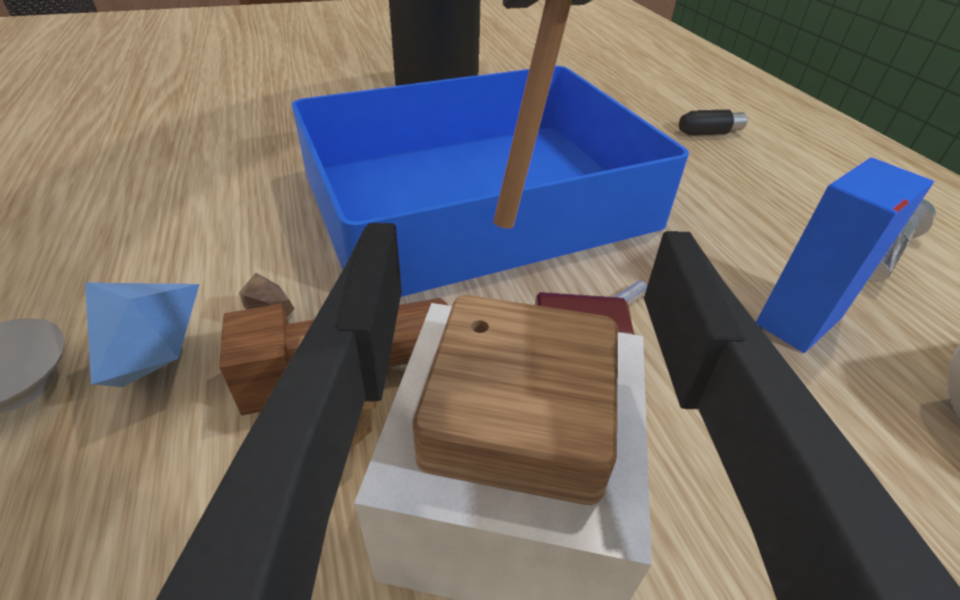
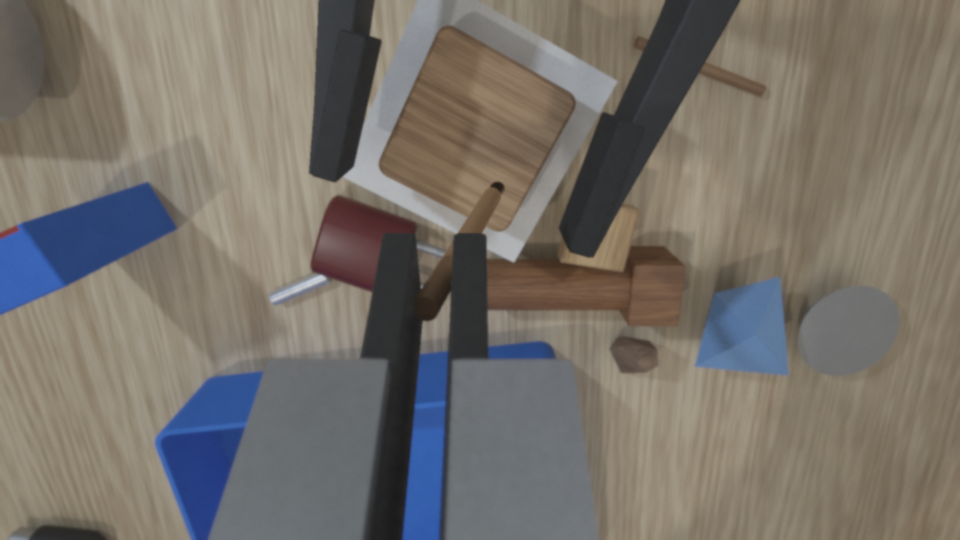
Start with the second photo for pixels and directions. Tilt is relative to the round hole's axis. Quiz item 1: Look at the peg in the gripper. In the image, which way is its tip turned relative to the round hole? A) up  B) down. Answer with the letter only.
A
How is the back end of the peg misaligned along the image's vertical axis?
Tilted down
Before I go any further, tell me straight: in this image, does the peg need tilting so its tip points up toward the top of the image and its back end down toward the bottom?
No
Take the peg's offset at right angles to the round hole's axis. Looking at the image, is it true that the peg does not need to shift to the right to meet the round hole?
No
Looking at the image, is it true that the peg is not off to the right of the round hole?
Yes
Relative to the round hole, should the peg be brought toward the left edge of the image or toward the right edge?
It should be brought toward the right edge.
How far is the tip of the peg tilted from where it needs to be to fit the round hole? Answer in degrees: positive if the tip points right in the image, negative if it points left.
+13°
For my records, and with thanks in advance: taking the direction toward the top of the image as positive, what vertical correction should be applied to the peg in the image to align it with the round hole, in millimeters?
-5.7 mm
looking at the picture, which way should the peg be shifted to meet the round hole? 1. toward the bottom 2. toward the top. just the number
1
